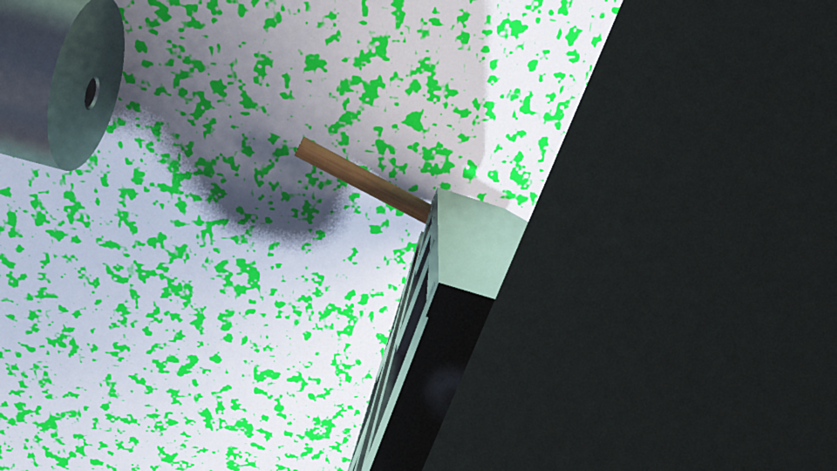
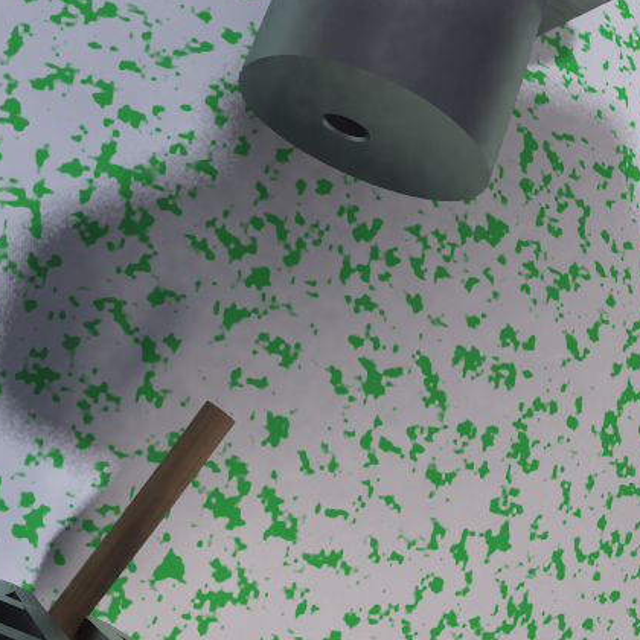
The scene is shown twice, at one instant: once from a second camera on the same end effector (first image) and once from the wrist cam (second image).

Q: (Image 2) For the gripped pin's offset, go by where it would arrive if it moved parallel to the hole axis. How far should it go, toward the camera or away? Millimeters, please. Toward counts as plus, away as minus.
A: +3.7 mm
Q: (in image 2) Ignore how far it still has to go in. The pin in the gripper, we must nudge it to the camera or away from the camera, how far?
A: To the camera, 3.7 mm.
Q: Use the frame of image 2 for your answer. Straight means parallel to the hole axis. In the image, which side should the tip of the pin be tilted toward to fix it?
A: Left
